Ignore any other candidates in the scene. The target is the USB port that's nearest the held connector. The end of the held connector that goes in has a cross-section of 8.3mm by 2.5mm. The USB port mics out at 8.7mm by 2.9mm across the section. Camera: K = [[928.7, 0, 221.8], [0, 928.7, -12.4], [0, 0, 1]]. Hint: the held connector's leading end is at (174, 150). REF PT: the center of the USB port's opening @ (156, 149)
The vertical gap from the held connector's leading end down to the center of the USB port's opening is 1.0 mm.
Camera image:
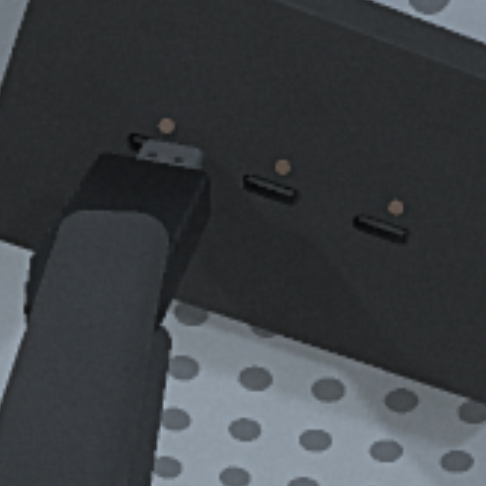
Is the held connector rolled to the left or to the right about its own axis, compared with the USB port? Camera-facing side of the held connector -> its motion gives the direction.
left

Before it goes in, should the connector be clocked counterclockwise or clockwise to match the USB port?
clockwise

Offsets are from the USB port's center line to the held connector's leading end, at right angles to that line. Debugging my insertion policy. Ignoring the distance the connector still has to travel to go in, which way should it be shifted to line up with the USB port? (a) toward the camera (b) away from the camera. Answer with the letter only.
b

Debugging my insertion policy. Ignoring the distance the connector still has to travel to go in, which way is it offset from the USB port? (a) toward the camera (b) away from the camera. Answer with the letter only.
a

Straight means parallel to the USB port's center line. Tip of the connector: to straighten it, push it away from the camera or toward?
Away

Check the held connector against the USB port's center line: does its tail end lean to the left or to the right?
left

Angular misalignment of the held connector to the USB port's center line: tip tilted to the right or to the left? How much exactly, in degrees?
right, 12 degrees
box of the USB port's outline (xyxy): [124, 133, 187, 165]
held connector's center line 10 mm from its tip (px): (147, 198)
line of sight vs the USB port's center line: 36 degrees
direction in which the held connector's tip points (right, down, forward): [0.29, -0.44, 0.85]
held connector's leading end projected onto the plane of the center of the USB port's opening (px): (175, 145)
